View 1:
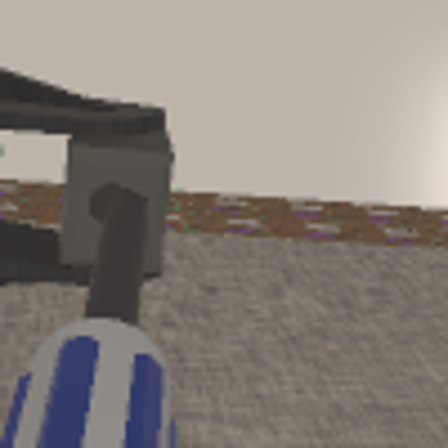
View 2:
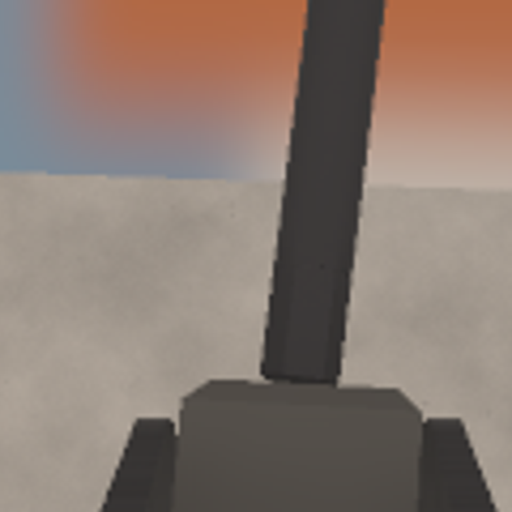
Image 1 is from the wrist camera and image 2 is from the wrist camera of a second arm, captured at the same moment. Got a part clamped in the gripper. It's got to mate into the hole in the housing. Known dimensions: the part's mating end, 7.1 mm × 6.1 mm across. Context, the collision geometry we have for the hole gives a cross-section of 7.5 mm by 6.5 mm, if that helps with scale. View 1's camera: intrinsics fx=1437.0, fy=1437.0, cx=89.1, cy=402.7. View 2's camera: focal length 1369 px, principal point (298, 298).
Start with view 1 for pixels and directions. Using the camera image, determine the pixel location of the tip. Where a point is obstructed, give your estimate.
(128, 208)
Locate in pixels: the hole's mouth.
(110, 204)
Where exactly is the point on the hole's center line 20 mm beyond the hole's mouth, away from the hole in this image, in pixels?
(114, 239)
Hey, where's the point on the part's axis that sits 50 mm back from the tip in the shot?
(108, 332)
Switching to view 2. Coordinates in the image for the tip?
(298, 383)
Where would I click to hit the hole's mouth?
(293, 391)
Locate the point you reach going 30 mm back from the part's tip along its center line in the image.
(340, 54)
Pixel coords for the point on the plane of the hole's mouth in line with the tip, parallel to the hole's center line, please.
(298, 396)
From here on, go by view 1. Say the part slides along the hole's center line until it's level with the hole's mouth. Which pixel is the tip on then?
(128, 207)
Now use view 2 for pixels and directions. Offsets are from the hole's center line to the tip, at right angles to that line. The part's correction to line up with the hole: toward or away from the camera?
Toward
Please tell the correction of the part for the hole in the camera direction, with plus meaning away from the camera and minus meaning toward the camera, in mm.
-2.8 mm
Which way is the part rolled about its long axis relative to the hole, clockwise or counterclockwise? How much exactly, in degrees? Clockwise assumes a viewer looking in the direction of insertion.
counterclockwise, 11 degrees
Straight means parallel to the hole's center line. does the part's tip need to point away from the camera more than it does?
no
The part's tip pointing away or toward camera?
away
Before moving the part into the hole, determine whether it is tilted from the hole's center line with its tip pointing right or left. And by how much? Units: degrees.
left, 3 degrees
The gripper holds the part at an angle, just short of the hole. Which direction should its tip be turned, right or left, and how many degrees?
Right, 3 degrees
